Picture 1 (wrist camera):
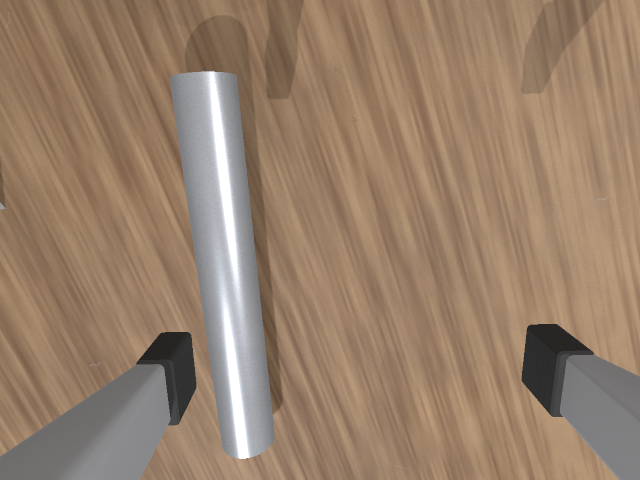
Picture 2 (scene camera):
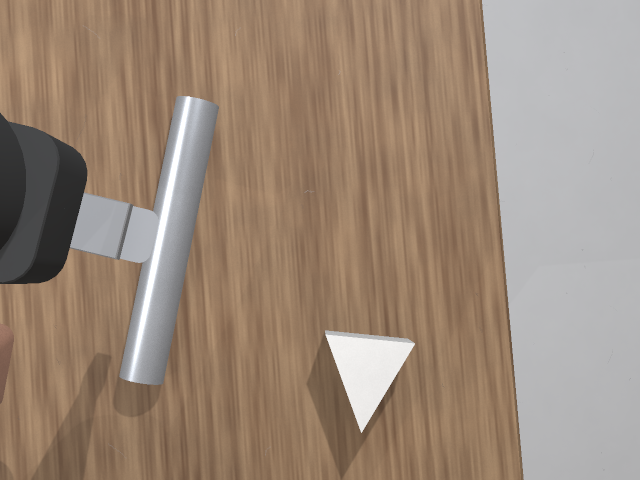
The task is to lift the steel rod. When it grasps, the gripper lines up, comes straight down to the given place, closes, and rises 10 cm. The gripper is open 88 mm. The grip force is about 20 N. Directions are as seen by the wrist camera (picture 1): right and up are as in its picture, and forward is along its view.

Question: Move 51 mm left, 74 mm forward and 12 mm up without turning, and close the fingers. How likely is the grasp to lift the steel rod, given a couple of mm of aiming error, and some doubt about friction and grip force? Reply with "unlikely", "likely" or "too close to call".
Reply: likely
